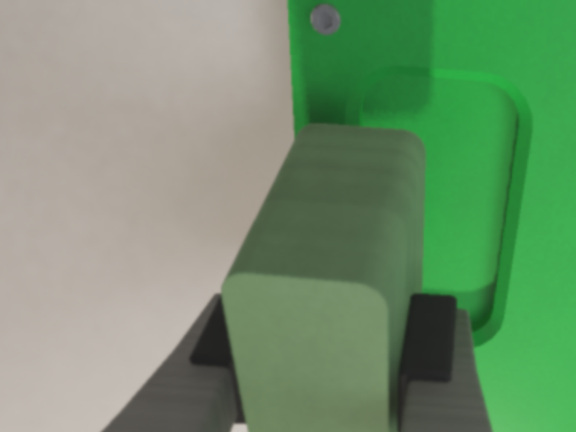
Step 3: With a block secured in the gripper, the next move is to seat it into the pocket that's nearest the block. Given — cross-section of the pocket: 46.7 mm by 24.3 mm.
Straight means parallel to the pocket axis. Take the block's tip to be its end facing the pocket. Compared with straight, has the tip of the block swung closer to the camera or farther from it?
closer
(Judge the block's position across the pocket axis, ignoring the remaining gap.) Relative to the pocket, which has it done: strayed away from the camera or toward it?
toward
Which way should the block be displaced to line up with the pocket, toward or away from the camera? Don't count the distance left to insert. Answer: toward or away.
away
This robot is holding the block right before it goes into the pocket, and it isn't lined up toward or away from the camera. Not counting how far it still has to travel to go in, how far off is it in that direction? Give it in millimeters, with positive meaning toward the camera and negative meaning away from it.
+0.9 mm
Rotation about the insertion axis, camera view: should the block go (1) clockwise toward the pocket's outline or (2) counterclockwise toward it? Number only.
1
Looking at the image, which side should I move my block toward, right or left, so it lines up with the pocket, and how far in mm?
Right, 9.3 mm
